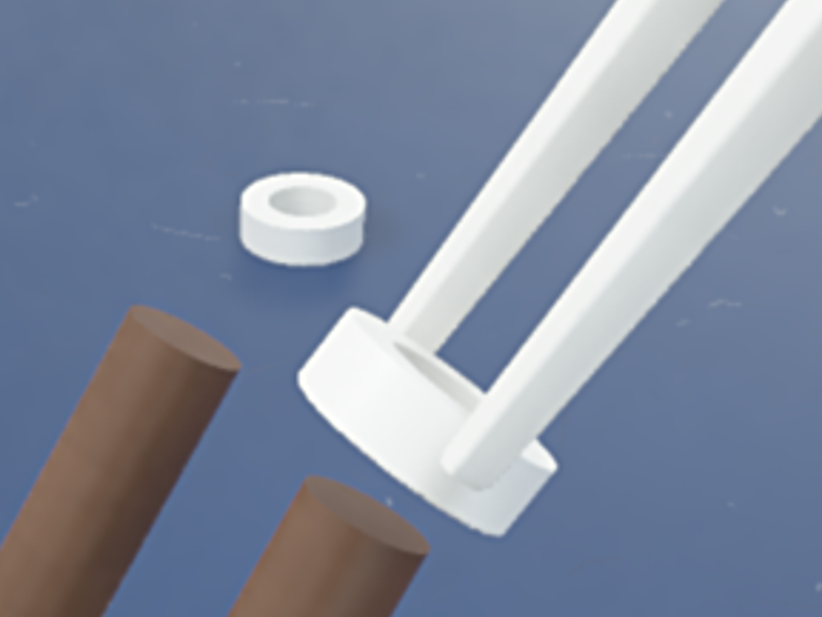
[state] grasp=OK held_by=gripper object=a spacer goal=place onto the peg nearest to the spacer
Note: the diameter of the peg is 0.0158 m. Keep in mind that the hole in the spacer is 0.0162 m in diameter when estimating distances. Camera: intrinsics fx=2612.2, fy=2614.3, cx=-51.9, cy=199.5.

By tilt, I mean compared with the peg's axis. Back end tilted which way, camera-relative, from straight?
Away from the camera.
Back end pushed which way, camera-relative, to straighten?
Toward the camera.
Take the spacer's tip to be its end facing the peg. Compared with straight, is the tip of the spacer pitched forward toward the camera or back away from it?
The tip is pitched forward toward the camera.
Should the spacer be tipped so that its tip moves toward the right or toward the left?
Its tip should move toward the right.
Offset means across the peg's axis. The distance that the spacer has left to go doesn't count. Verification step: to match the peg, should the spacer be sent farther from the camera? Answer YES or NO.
YES
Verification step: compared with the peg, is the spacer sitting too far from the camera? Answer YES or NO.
NO
